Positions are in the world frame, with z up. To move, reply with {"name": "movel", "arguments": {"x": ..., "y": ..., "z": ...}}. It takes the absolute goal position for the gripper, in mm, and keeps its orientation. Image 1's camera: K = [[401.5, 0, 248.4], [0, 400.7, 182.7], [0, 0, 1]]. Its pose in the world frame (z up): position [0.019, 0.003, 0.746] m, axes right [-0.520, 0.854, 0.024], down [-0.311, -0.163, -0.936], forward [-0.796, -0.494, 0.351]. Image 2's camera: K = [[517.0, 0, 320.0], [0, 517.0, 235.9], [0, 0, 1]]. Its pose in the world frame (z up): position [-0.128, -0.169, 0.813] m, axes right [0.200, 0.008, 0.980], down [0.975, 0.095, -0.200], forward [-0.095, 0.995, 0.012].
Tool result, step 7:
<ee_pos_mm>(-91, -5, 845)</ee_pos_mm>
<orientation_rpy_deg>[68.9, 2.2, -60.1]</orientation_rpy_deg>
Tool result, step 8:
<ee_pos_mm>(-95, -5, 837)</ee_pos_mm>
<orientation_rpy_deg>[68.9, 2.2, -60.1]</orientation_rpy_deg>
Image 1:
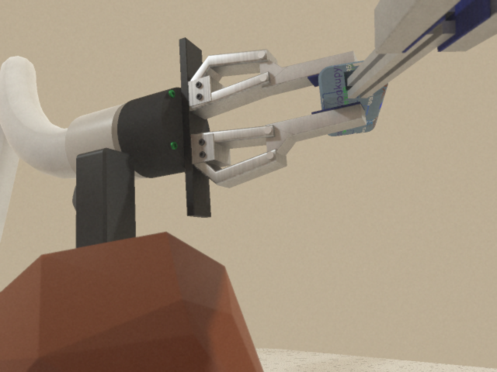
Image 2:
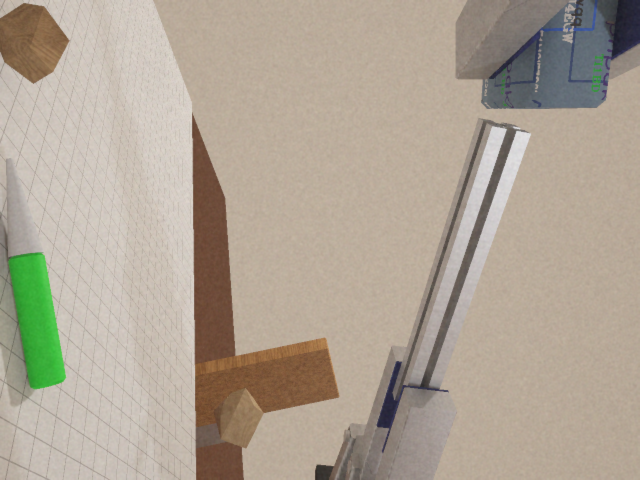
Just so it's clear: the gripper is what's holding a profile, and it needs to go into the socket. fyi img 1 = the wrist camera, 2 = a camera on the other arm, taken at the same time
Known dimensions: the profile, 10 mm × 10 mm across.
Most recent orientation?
[68.9, 2.2, -60.1]
